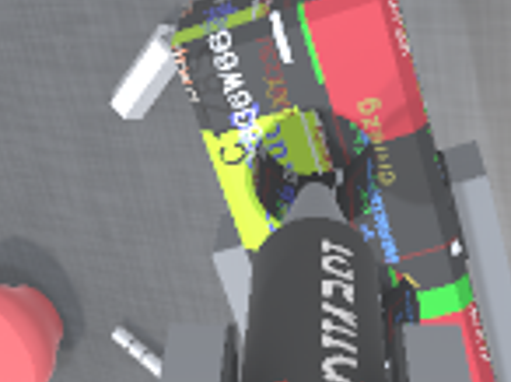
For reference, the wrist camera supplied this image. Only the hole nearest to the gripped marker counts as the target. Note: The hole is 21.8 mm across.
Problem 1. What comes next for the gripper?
It's lined up and straight, so slide it straight in.

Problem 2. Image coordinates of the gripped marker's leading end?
(315, 176)

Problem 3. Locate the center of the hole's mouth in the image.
(315, 175)

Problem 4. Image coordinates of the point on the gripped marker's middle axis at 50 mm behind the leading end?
(314, 323)

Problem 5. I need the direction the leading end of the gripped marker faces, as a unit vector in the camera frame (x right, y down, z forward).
[0.04, -0.57, 0.82]

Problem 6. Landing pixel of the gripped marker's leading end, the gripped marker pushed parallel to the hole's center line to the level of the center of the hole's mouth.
(315, 175)

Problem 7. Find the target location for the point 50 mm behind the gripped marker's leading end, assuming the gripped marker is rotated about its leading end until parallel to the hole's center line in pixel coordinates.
(314, 323)

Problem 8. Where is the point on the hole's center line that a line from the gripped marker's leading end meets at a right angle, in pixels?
(315, 176)
